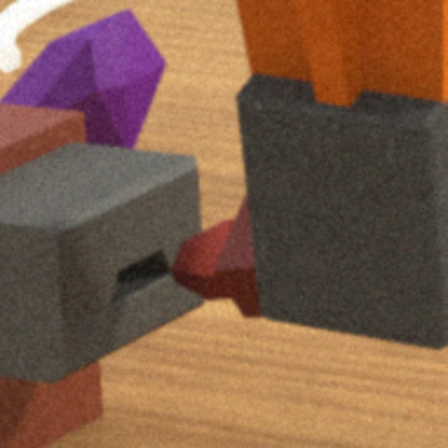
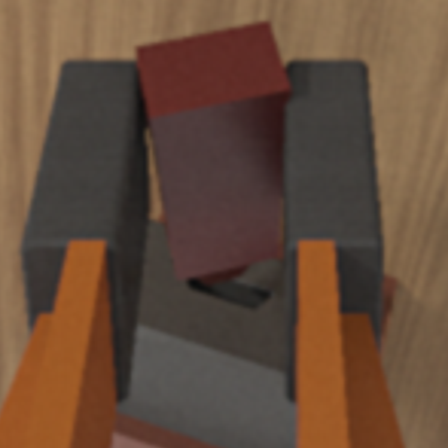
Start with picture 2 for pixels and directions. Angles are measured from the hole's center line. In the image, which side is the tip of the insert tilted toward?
Right
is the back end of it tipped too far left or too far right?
left
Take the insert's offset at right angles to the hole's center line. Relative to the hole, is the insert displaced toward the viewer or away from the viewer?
Toward the viewer
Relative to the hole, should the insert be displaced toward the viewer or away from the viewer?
Away from the viewer
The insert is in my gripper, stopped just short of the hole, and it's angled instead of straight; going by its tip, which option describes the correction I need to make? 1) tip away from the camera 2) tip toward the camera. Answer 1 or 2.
2
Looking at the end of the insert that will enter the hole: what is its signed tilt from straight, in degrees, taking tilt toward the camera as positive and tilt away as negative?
-10°
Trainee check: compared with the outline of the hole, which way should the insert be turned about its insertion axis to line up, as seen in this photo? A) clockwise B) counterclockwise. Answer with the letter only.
A
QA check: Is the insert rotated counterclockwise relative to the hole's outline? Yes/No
Yes
